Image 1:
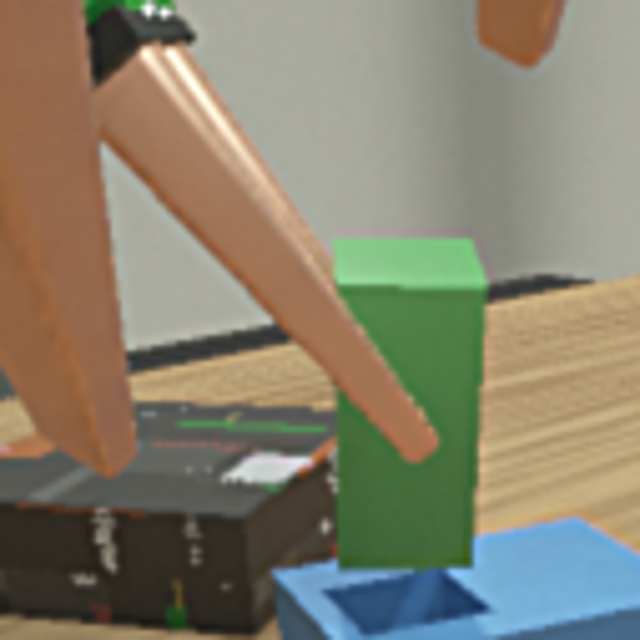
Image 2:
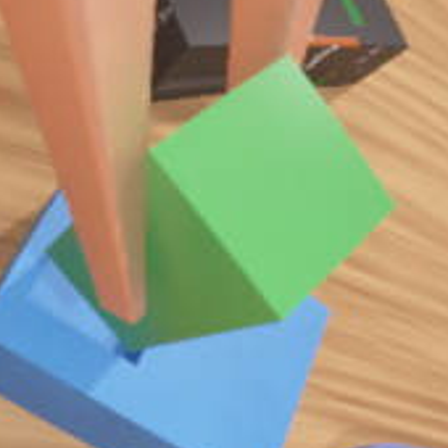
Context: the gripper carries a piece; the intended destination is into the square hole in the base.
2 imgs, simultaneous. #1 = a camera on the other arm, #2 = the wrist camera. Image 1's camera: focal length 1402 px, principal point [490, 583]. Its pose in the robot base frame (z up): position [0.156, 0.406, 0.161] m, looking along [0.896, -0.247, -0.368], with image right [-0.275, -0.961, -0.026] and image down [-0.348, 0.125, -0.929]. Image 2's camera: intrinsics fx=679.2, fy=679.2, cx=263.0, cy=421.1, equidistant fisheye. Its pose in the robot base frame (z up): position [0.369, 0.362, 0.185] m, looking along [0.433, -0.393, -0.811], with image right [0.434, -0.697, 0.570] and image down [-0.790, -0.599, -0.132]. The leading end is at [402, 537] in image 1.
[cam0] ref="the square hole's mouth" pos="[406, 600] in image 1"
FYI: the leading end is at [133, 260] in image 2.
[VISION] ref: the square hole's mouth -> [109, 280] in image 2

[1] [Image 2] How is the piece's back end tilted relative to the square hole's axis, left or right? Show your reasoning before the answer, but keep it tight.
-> Leading end at [133, 260]
50 mm back along its center line: [241, 201]
If it were straight, that would be at [262, 162]
The difference has a component of 18.8 px left
At about 5.46 px/mm, that's 18.8 / 5.46 = 3.4 mm
Its back end leans asin(3.4 / 50) = 4° that way, so its leading end points right
So: left
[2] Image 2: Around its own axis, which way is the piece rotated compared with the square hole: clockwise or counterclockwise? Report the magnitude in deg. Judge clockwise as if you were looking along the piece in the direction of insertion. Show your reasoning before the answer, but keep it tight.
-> Across its leading end, its midline runs from [92, 210] to [174, 309]
Matched to the square hole, that would run from [79, 224] to [185, 295]
So it's rolled about 18° clockwise
So: clockwise, 18°
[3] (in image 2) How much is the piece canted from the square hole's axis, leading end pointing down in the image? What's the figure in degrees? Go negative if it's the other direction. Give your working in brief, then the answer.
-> Leading end at [133, 260]
50 mm back along its center line: [241, 201]
If it were straight, that would be at [262, 162]
The difference has a component of 43.4 px down in the image
At about 5.33 px/mm, that's 43.4 / 5.33 = 8.1 mm
Its back end leans asin(8.1 / 50) = 9° that way, so its leading end points up in the image
So: -9
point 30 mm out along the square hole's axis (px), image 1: [399, 474]
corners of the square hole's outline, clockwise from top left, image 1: [320, 590], [441, 567], [495, 611], [365, 638]
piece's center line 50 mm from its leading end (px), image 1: [406, 324]
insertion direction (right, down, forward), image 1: [0.03, 0.93, 0.37]
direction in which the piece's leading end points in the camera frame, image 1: [-0.05, 0.86, 0.51]
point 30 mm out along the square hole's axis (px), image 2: [165, 236]
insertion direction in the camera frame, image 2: [-0.57, 0.13, 0.81]
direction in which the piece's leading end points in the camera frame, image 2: [-0.50, -0.02, 0.86]
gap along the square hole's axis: 15.6 mm
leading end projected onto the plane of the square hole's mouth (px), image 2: [107, 281]
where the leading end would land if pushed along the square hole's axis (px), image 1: [405, 601]
